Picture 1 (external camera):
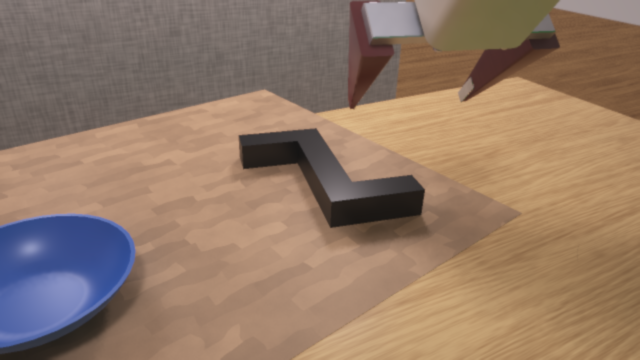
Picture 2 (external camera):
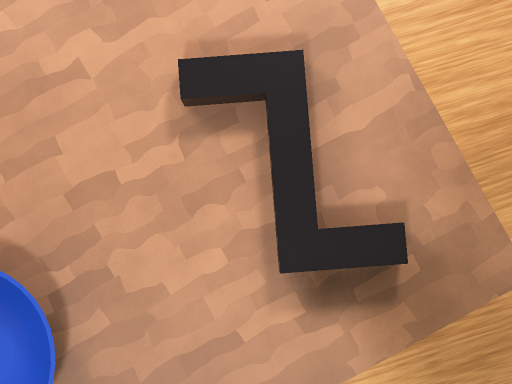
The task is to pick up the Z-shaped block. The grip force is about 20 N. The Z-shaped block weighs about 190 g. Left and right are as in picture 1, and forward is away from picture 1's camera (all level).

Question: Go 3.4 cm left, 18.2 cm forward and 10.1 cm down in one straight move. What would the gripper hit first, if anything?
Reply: Nothing
